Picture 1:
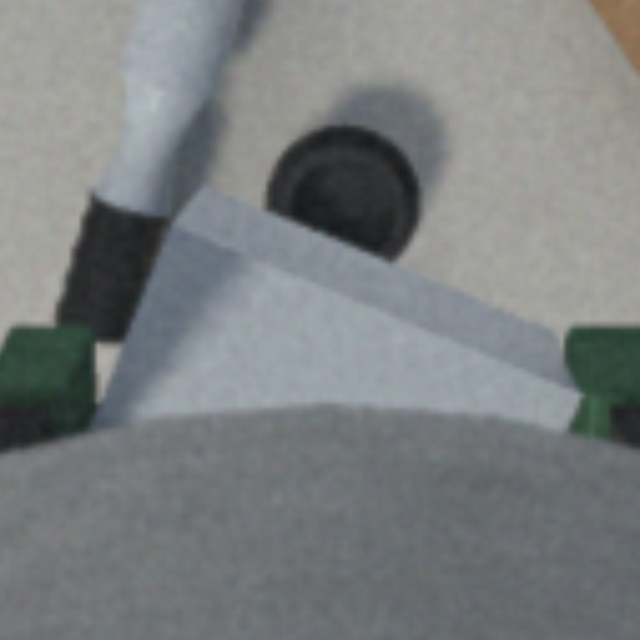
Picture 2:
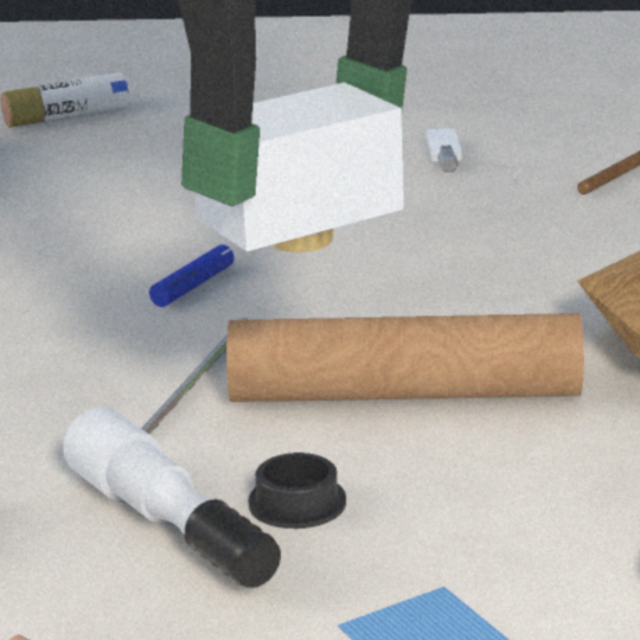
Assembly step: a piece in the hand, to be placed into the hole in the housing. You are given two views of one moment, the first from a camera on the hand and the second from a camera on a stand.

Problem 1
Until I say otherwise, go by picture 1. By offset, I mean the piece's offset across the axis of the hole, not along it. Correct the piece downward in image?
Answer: No

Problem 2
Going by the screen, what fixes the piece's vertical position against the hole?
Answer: Bring it higher
